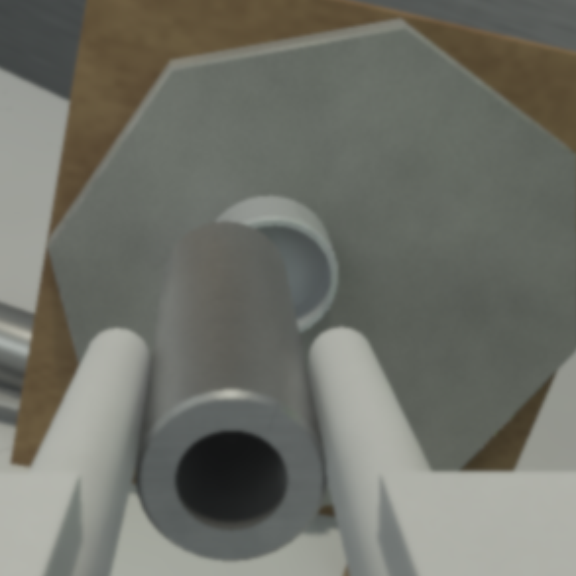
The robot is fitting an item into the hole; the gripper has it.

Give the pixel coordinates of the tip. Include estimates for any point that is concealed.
x=225, y=281
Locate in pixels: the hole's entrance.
x=271, y=281
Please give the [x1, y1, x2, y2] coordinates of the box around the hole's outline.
[211, 225, 330, 334]
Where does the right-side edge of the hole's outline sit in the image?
x=331, y=272
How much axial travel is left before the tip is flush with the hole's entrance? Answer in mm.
44.9 mm
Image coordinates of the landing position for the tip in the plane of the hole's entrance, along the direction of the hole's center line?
x=216, y=197
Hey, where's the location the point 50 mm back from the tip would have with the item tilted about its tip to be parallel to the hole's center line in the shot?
x=239, y=422
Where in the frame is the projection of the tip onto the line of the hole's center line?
x=289, y=376
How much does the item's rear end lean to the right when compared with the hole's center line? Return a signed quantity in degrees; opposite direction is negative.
-1
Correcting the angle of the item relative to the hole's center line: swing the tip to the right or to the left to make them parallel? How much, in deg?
left, 1 deg
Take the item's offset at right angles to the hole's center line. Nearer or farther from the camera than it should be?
nearer
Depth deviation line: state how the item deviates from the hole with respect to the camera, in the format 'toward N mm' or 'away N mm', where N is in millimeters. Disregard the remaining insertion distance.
toward 23.1 mm
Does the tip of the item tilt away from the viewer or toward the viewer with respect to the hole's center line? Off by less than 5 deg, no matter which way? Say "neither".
away
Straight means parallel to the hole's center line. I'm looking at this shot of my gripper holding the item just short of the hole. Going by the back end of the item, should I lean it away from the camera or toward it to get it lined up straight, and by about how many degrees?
Away from the camera, 8°
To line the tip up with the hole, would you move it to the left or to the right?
right
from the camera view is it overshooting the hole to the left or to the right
to the left
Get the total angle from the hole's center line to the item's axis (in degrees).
8 deg
